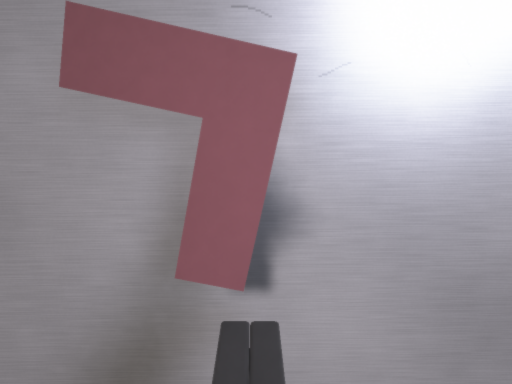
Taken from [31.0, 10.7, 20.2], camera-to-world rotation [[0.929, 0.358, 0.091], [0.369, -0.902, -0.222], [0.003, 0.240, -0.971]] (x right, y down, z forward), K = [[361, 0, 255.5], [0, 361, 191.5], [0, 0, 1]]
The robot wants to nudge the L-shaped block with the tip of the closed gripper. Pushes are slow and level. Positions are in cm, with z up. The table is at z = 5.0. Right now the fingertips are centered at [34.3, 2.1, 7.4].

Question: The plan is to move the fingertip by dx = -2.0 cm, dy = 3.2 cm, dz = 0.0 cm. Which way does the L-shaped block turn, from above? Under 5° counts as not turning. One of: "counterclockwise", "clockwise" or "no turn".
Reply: no turn

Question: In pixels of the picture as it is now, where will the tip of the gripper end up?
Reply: [231, 250]

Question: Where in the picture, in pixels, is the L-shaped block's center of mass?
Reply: [205, 132]

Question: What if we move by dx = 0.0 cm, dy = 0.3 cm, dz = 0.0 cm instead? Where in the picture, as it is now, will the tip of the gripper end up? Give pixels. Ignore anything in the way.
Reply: [253, 330]

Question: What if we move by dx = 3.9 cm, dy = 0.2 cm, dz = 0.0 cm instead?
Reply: [340, 363]
